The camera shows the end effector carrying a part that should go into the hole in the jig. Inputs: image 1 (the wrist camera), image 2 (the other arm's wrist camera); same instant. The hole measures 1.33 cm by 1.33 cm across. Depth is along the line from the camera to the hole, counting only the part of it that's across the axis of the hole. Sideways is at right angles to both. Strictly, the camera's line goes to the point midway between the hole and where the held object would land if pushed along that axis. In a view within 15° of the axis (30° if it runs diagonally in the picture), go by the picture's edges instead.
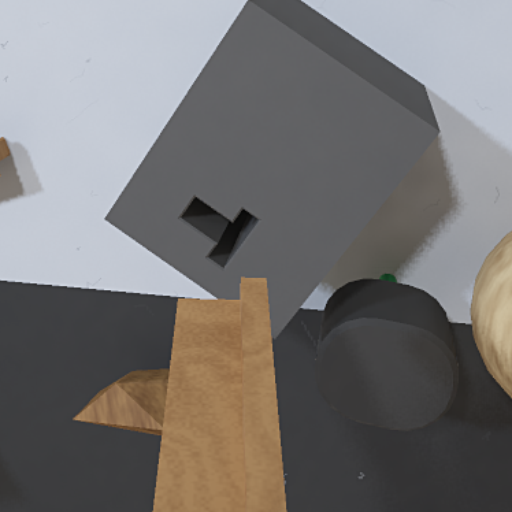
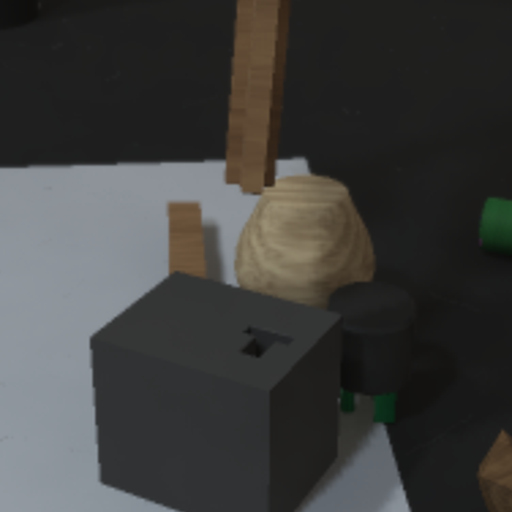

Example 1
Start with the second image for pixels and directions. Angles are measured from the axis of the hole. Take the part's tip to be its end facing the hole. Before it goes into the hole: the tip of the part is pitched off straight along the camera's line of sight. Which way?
Toward the lens
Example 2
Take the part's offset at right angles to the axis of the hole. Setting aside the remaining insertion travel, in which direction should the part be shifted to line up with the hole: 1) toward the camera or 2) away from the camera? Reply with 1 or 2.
1
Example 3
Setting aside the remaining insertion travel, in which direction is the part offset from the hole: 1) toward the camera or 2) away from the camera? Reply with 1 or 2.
2
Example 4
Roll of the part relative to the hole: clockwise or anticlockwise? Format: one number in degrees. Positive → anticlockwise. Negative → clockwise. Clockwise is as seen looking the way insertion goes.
32
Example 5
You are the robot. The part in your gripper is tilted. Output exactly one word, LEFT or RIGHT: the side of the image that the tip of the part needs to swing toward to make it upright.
RIGHT
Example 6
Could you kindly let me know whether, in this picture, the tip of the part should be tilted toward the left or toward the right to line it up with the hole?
The tip should be tilted toward the right.
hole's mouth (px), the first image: (214, 226)
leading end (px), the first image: (221, 313)
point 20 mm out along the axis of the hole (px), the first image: (192, 264)
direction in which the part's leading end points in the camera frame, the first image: [0.03, -0.34, 0.94]
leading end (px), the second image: (250, 188)
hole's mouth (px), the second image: (260, 342)
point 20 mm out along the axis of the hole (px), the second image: (261, 277)
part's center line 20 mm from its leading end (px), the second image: (256, 113)
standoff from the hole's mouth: 41.3 mm
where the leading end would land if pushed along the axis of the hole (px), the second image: (250, 325)
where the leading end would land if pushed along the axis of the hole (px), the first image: (259, 220)
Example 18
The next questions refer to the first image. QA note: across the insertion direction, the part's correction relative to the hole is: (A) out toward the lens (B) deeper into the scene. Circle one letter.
B
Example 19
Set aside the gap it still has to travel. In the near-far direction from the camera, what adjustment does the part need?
Move it farther from the camera.
